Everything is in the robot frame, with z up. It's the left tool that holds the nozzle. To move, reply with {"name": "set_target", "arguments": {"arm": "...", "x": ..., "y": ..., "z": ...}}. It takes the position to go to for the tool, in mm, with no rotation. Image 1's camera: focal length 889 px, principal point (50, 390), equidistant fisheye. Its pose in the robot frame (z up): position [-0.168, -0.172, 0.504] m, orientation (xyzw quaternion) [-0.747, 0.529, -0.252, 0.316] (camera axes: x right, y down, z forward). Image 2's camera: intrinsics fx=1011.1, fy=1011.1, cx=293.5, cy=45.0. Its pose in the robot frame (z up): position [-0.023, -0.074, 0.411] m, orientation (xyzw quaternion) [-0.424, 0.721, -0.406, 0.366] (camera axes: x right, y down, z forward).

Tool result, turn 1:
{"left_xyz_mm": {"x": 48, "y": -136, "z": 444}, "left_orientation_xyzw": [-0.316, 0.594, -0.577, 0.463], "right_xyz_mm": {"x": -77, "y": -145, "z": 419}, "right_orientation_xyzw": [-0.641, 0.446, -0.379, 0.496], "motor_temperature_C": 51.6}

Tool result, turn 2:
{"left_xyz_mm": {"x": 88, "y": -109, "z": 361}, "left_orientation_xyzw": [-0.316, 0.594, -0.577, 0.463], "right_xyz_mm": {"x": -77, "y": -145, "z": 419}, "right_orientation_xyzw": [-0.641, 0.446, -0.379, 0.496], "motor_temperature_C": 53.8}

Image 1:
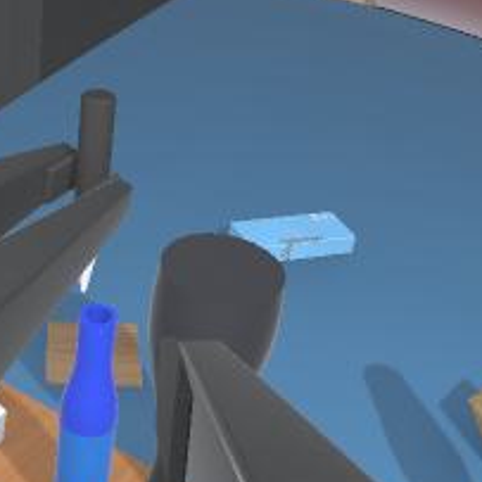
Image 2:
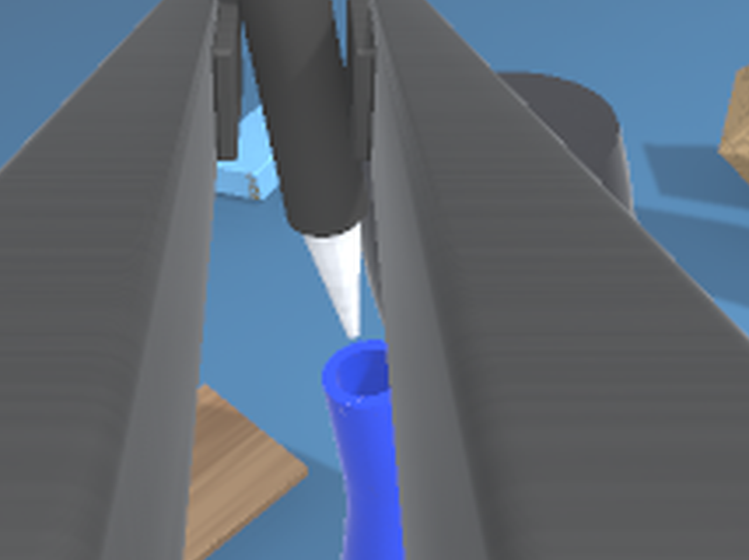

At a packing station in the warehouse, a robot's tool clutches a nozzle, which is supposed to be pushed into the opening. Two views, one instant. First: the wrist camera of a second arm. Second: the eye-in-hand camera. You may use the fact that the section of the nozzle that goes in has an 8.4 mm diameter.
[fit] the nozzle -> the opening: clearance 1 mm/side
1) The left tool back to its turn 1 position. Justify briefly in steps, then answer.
Now at {"x": 88, "y": -109, "z": 361}
Move by {"x": -40, "y": -27, "z": 83}
x: 88 - 40 = 48
y: -109 - 27 = -136
z: 361 + 83 = 444
So: {"name": "set_target", "arguments": {"arm": "left", "x": 48, "y": -136, "z": 444}}
